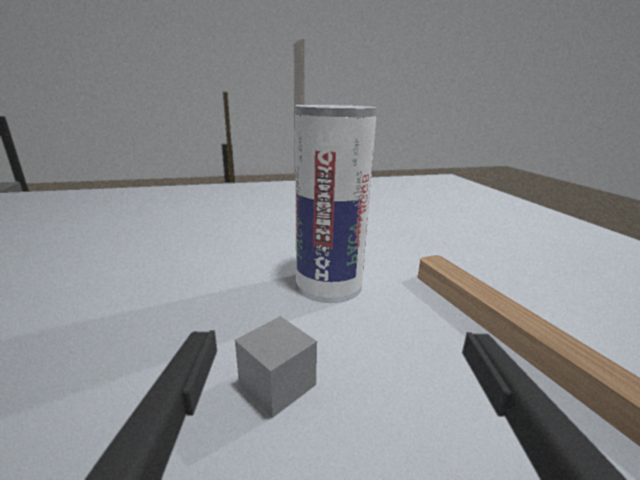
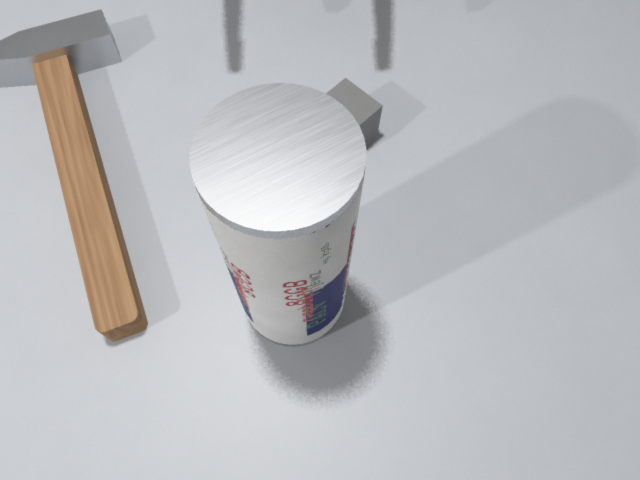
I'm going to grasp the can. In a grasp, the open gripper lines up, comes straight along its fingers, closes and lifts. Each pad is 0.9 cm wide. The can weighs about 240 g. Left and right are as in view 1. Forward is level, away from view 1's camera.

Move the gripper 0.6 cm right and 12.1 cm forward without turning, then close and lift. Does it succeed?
No.

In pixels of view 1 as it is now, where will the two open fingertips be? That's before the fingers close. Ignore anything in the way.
[277, 216] and [401, 218]
